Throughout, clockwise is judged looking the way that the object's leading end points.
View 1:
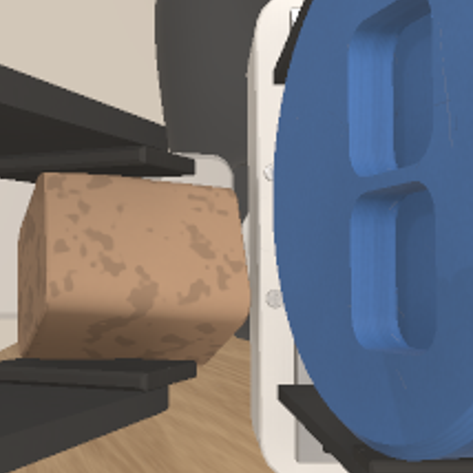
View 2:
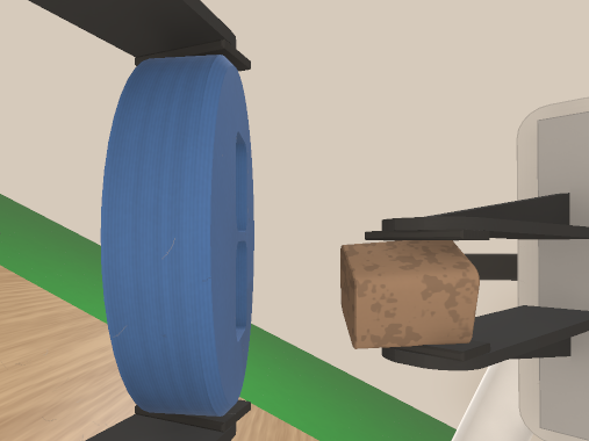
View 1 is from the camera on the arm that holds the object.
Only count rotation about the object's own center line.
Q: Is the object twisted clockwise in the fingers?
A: No
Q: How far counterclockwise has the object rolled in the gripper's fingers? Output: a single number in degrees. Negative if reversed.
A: 27.5
